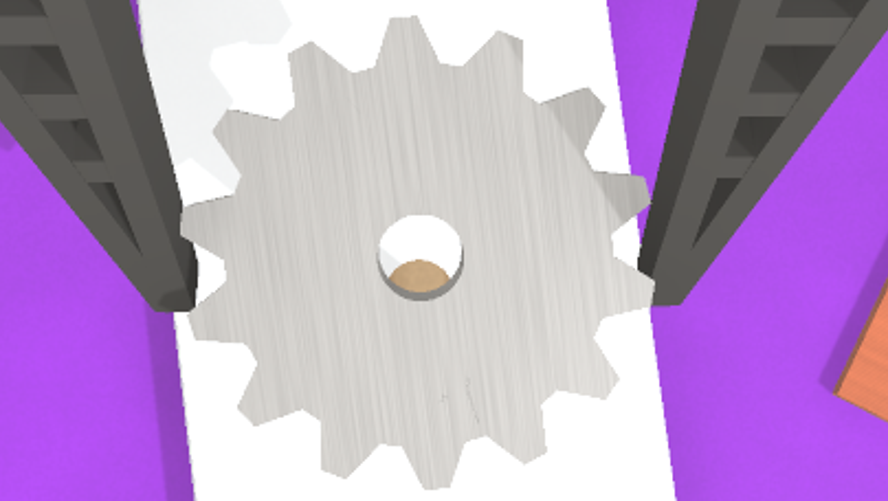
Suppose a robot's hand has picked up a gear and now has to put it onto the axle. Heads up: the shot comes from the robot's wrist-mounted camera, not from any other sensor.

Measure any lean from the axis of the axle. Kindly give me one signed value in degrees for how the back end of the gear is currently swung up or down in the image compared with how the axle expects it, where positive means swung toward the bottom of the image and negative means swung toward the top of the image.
+11°

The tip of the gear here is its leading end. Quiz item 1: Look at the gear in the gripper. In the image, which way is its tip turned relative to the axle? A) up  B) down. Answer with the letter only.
A

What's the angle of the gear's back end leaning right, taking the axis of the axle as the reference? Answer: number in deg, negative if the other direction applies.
+1

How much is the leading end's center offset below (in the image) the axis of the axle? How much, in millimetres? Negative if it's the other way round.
-4.0

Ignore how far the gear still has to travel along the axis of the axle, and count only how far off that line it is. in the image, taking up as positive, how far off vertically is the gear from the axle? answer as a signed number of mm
+4.0 mm
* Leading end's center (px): (420, 251)
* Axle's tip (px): (419, 293)
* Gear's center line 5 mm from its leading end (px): (420, 255)
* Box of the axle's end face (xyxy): [384, 259, 453, 328]
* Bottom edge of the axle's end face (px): (419, 328)
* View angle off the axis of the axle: 3 degrees
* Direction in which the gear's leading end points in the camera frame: [-0.07, -0.12, 0.99]
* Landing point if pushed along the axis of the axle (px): (420, 260)
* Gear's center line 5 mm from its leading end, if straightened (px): (419, 246)
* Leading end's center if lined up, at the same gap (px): (419, 287)
